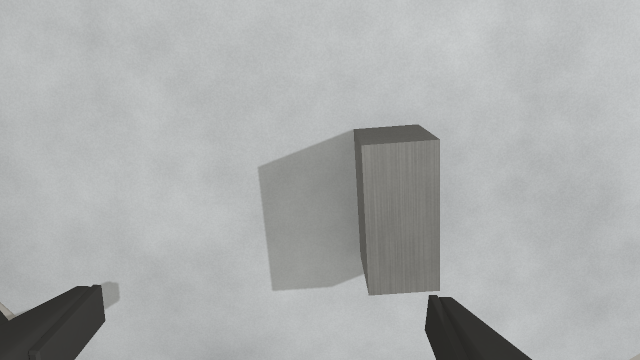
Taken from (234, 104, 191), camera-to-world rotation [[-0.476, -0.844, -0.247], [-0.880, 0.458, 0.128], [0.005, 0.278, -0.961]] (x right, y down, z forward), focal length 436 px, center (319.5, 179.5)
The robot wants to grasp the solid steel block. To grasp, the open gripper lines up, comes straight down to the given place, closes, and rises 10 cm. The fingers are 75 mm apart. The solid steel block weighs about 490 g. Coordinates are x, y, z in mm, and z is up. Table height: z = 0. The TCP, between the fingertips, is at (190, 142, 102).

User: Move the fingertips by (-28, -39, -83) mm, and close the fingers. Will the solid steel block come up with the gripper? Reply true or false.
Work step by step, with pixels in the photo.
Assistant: Open fingertips: (312, 206) and (490, 212)
Their height above the table: 19 mm
Way in: clear.
The fingers overlap it by 17 mm from their tips.
Width at the pads: 29 mm
Once gripped, the pads press on it about 5° from head-on.
Weight: about 490 g
Center of mass: (394, 206), 1 mm horizontally from the middle of where it's gripped
The pads can hold that.
Answer: true

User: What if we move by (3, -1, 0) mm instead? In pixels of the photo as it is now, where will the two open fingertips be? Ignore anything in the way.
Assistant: (100, 289) and (425, 298)
